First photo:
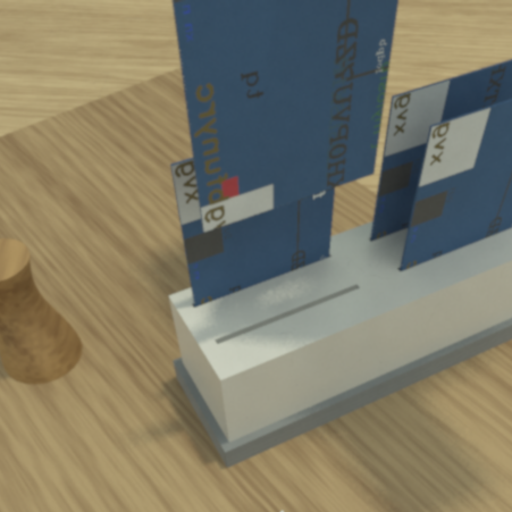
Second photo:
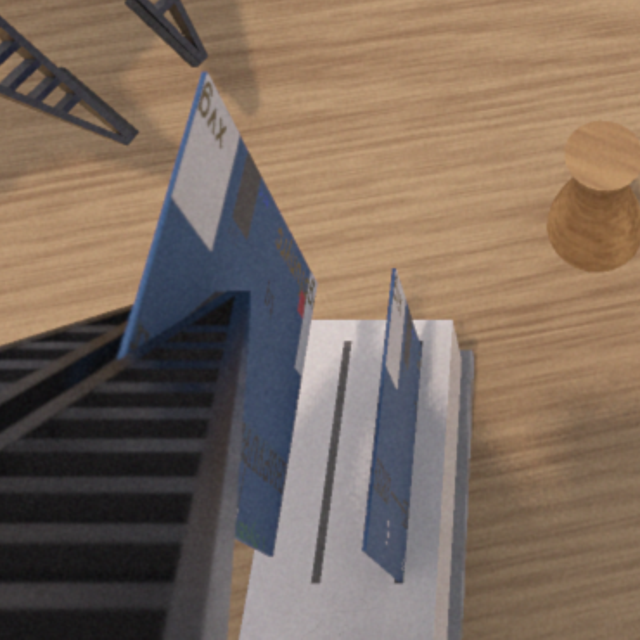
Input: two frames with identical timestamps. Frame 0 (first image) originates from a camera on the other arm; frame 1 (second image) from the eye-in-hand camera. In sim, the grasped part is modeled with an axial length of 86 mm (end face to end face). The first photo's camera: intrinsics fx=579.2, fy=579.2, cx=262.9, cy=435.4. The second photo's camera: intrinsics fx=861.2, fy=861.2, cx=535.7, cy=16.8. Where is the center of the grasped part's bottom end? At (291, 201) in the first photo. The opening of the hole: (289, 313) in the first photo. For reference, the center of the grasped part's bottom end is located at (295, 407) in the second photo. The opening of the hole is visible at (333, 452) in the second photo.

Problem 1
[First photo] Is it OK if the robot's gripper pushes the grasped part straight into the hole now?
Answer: Yes. It's lined up and straight, so slide it straight in.
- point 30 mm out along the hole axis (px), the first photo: (290, 239)
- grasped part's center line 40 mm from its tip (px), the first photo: (294, 40)
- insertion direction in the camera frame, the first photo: [0.03, 0.55, 0.83]
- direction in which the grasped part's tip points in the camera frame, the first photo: [0.03, 0.56, 0.83]
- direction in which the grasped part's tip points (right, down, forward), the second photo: [0.00, 0.62, 0.78]
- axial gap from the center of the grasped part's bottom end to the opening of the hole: 42.6 mm
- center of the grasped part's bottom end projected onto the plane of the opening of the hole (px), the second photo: (332, 452)
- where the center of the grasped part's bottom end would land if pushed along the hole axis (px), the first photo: (289, 313)
